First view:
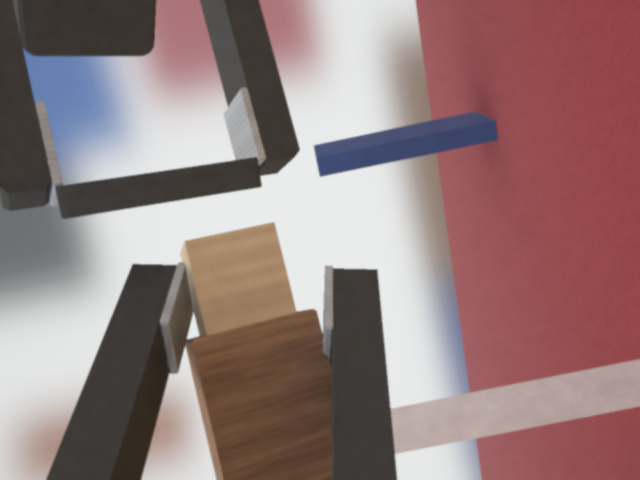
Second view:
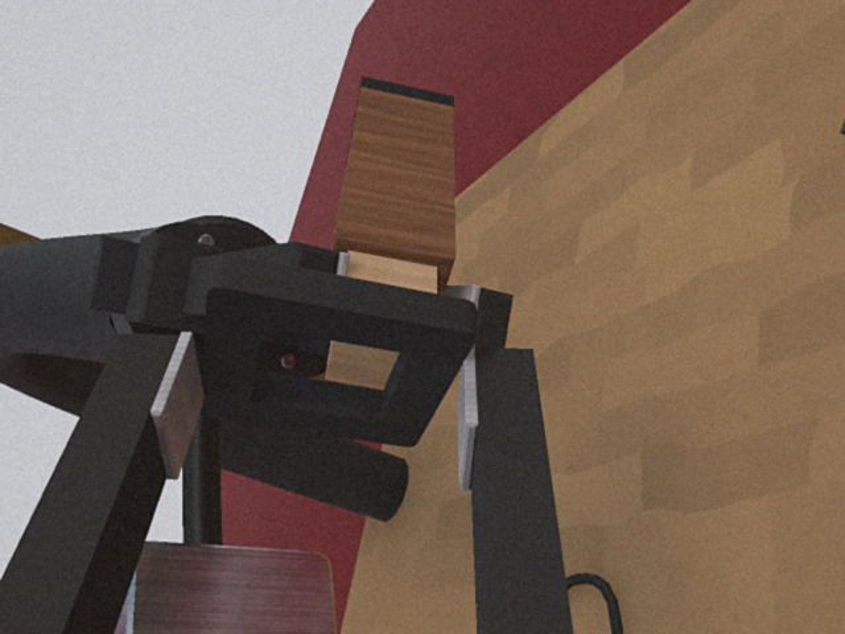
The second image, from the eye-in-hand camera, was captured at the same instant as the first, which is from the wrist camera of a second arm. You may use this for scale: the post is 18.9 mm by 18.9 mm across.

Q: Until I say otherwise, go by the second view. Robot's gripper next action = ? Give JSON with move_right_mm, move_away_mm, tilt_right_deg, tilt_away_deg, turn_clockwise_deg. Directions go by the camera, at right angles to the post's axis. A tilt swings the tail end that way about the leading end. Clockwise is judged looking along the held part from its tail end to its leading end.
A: {"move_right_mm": 9.1, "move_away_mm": 13.7, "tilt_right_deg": -1, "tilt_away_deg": -13, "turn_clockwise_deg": -2}

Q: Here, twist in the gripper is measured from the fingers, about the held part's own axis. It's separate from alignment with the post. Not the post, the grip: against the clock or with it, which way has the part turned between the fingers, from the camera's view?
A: with

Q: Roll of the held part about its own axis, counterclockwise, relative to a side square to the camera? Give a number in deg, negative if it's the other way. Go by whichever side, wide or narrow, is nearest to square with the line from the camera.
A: -5.2

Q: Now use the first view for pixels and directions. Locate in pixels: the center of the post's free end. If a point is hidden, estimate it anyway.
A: [225, 238]

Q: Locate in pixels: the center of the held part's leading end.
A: [163, 201]

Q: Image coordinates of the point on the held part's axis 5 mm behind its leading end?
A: [159, 180]

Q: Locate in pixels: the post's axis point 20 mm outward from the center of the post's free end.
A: [204, 151]

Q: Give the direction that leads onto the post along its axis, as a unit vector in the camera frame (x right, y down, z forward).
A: [0.25, 0.97, -0.09]

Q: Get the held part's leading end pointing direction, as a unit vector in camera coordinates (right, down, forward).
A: [0.15, 0.98, 0.12]

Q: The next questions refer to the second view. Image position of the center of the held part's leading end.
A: [330, 346]

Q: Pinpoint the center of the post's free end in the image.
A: [378, 355]

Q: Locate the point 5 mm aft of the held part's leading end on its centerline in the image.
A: [327, 371]

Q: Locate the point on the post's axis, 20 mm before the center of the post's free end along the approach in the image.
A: [372, 432]

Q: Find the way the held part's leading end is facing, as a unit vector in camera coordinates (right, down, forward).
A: [0.04, -0.81, 0.58]

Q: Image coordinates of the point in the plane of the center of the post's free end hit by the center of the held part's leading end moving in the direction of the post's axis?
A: [338, 297]

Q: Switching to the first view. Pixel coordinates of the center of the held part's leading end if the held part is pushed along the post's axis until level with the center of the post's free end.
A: [176, 255]

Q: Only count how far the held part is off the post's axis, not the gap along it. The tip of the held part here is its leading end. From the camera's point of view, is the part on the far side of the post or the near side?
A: The far side

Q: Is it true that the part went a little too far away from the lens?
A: Yes
